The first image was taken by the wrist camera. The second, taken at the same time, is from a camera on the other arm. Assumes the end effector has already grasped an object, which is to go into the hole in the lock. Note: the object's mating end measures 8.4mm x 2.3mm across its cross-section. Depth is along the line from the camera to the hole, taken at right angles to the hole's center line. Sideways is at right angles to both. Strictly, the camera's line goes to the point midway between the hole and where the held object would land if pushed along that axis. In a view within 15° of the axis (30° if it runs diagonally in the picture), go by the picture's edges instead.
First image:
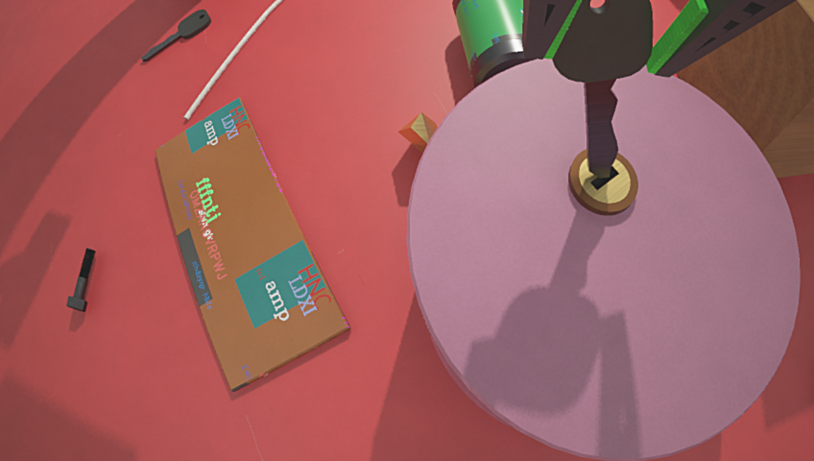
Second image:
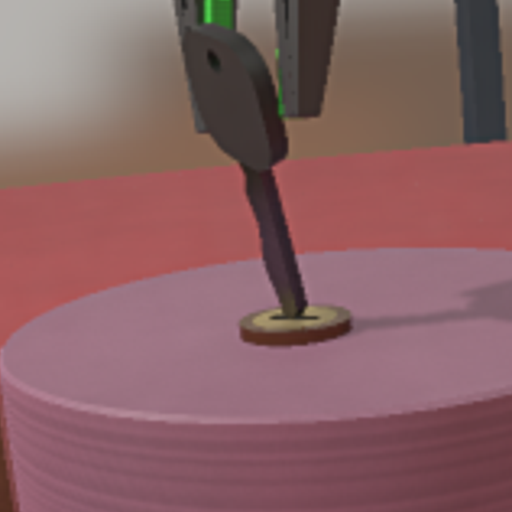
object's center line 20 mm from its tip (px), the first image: (603, 112)
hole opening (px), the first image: (605, 178)
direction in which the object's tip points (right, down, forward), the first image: [0.30, 0.62, 0.73]
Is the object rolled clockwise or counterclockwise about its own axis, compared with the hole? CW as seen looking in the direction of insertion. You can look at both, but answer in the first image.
clockwise
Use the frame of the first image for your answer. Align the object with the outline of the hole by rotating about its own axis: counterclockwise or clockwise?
counterclockwise
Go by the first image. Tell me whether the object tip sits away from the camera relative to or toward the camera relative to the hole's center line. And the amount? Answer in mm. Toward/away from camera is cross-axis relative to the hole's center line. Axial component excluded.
0.1 mm away
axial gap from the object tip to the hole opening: 0.8 mm
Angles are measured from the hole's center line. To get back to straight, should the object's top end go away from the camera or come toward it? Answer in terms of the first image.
Toward
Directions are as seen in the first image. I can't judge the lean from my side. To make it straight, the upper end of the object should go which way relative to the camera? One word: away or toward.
toward
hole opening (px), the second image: (294, 317)
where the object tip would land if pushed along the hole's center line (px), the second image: (293, 318)
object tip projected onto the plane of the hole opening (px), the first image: (602, 175)
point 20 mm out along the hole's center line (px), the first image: (630, 135)
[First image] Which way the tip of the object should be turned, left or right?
It should be turned to the left.
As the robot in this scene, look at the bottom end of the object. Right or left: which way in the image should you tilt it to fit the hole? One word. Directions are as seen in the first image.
left
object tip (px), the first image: (603, 174)
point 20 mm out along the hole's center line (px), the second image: (285, 200)
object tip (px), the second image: (293, 314)
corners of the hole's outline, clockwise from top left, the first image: (589, 182), (612, 165), (619, 173), (597, 190)
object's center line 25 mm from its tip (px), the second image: (258, 185)
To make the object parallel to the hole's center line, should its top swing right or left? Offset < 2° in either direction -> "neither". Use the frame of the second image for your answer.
right
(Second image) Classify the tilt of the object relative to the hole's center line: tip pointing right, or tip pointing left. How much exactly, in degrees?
8.7° right
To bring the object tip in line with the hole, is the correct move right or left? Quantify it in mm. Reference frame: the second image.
0.3 mm right
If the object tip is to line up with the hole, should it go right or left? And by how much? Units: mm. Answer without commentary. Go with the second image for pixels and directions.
0.3 mm right
